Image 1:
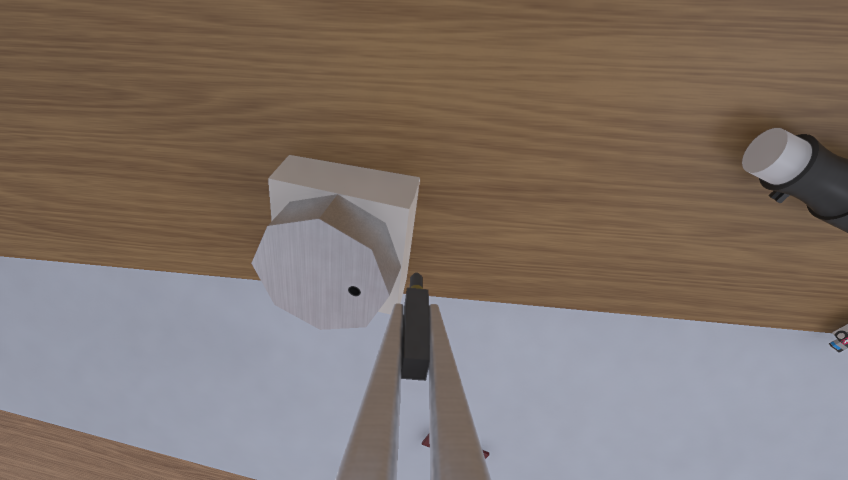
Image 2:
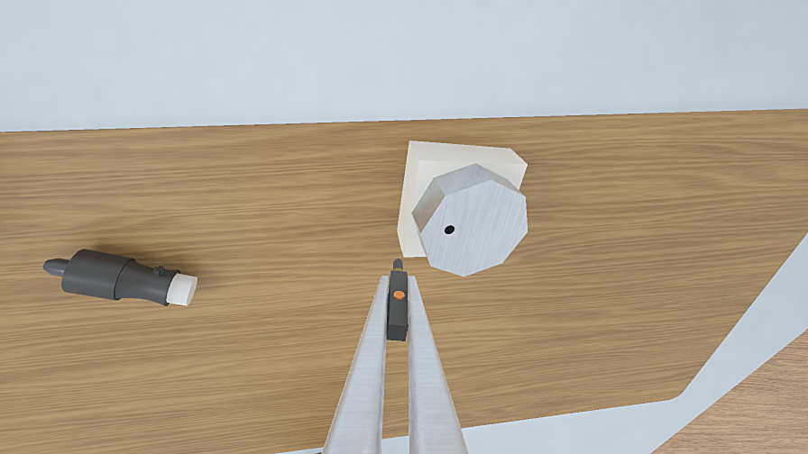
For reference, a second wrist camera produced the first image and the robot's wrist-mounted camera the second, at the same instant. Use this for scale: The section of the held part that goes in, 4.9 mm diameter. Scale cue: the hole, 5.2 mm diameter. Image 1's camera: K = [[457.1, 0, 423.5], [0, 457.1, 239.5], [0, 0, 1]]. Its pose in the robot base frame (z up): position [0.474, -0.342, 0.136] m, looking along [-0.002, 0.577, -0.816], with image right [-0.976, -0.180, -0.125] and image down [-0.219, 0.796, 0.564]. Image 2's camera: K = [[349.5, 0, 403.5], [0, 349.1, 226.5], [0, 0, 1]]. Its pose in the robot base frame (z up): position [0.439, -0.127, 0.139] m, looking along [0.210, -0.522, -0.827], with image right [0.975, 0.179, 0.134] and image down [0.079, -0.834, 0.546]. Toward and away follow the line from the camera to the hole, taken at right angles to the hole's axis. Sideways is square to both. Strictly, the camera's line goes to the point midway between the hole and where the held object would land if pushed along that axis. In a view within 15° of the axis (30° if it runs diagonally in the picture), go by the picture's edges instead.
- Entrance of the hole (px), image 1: [354, 291]
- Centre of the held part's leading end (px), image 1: [416, 275]
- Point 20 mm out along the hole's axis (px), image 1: [336, 326]
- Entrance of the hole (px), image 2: [449, 229]
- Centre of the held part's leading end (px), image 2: [398, 260]
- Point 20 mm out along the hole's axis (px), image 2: [463, 254]
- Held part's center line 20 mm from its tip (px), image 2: [397, 289]
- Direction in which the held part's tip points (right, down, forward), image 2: [0.00, -0.56, 0.83]
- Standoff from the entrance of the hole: 1.7 mm
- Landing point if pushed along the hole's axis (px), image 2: [397, 258]
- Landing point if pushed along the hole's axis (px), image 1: [417, 272]

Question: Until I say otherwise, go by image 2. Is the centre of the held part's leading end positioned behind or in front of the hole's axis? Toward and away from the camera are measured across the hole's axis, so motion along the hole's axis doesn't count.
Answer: Behind

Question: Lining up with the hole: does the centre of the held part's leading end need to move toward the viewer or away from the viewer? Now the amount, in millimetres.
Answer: 3.7 mm toward

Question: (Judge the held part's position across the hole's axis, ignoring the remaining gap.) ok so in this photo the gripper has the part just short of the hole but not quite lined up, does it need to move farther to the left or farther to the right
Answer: farther to the right

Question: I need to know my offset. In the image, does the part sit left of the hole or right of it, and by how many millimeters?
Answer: Left of it, 29.3 mm

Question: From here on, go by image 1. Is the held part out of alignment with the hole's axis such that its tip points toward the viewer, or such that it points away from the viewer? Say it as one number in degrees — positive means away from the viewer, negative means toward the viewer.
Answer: +4

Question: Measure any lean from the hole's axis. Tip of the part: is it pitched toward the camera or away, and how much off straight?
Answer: Away, 4°
